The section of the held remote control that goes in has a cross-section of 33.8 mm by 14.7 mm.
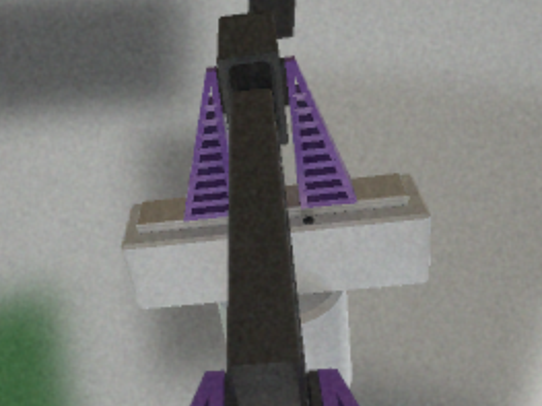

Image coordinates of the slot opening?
(254, 104)
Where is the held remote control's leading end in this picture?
(255, 129)
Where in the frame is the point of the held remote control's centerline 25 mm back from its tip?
(258, 171)
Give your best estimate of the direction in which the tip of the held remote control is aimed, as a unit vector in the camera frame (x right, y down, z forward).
[0.02, -0.57, 0.82]
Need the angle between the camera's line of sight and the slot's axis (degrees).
30.4
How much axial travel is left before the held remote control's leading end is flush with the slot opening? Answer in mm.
27.2 mm
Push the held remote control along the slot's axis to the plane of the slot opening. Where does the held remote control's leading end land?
(253, 92)
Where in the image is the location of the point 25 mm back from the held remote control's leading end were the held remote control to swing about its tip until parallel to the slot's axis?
(258, 171)
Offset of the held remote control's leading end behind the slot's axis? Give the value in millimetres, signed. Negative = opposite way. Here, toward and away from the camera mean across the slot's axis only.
-5.4
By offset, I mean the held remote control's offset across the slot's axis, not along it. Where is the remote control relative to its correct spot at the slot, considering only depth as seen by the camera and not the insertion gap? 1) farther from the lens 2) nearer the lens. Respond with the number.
2
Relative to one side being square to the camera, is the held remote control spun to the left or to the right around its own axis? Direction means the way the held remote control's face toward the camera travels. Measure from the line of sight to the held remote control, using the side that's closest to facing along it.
Left
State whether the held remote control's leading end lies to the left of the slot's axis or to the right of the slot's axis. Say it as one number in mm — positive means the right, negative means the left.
0.0
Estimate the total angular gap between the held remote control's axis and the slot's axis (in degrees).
0.3
